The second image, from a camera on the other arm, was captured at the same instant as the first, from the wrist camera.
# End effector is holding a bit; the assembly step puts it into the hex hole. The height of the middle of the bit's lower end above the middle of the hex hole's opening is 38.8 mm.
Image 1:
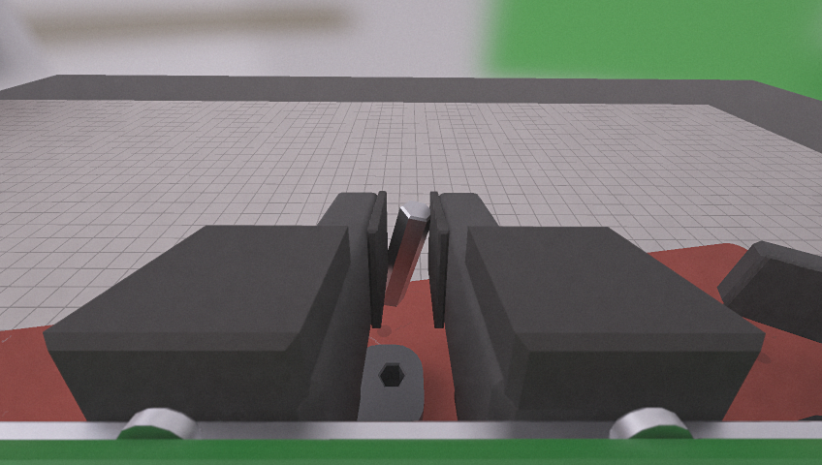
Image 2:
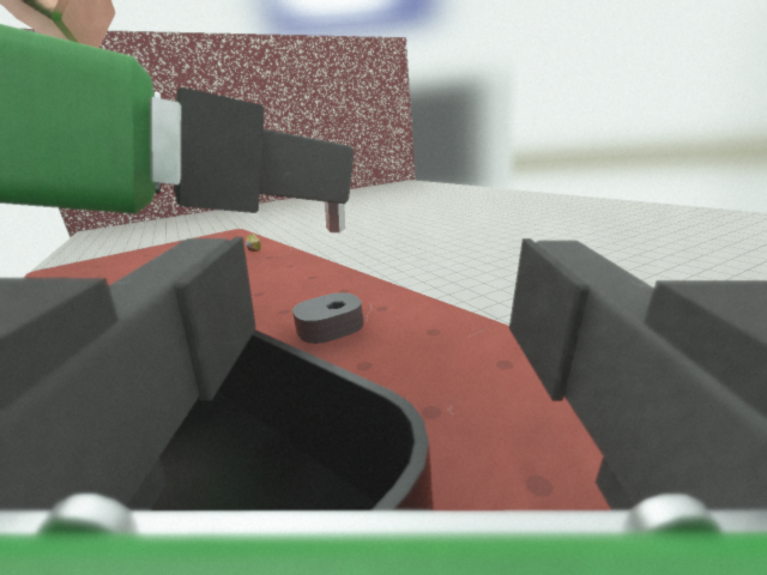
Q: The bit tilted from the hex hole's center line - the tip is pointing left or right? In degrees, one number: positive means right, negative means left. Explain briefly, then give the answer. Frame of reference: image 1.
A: Tip at (389, 296)
30 mm back along its center line: (412, 226)
If it were straight, that would be at (385, 223)
The difference has a component of 26.4 px right
At about 3.68 px/mm, that's 26.4 / 3.68 = 7.2 mm
Its tail end leans asin(7.2 / 30) = 14° that way, so its tip points left
Answer: -14

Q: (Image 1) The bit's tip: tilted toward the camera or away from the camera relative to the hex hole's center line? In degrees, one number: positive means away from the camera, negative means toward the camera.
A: 1

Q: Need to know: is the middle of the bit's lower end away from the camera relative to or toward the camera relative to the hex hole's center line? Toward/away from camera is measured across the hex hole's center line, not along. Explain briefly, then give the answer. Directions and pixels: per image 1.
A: Image 1: tip at (389, 296), hex hole at (392, 374)
Image 2: tip at (335, 229), hex hole at (336, 305)
Let g be the gap along the axis, d the offset away from image 1's camera, and s the offset to the right in image 1
s ≈ 0.4 mm
In image 1 it looks 23.4 mm out along the axis: 0.47 g + 0.88 d = 23.4
In image 2 it looks 36.5 mm out along the axis: 0.92 g + 0.15 d - 0.36 s = 36.5
Solving: g = 38.9 mm, d = 5.8 mm
Answer: Away
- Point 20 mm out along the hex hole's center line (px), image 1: (390, 345)
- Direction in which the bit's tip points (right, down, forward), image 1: [-0.25, 0.76, 0.60]
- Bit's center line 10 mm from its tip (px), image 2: (334, 210)
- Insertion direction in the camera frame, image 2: [0.09, 0.93, 0.36]
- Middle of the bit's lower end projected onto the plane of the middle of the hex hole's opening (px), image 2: (346, 302)
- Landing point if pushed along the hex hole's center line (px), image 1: (392, 361)

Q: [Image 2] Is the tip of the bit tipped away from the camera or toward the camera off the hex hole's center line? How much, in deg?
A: 13° away

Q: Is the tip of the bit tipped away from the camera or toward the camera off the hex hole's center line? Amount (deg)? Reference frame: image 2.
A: 13° away
